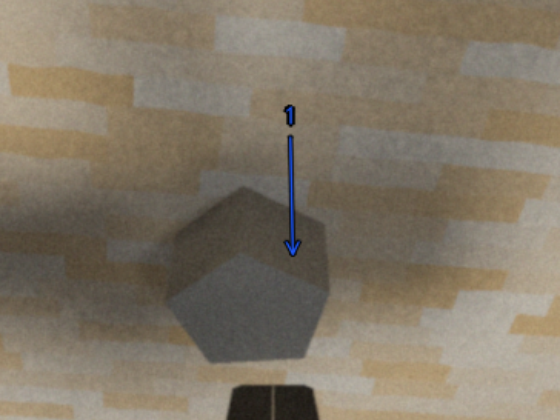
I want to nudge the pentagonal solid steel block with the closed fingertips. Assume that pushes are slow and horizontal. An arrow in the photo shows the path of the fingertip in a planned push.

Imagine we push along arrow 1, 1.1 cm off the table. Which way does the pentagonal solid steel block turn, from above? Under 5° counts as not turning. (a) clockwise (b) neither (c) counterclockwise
a
